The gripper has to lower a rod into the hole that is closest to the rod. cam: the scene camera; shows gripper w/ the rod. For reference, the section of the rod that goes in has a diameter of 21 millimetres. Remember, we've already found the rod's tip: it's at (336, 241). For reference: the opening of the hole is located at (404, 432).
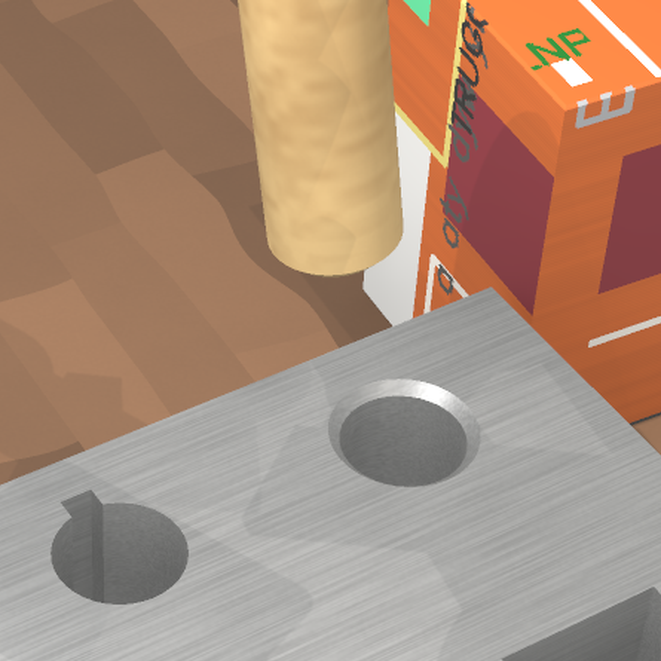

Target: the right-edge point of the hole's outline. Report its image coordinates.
(468, 437)

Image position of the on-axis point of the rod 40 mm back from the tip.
(314, 22)

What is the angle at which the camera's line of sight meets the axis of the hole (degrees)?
45°

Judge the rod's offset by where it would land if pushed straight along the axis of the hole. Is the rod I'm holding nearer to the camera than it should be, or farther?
It's farther than it should be.

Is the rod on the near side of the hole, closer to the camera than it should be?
No

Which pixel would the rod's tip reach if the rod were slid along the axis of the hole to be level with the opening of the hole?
(322, 421)

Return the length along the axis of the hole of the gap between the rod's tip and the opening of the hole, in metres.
0.0390 m

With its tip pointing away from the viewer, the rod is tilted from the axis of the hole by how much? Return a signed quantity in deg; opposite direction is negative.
-1

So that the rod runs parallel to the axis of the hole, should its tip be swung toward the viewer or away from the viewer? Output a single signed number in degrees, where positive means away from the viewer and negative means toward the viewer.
1

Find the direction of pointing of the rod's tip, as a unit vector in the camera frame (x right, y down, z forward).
[0.10, 0.70, 0.71]
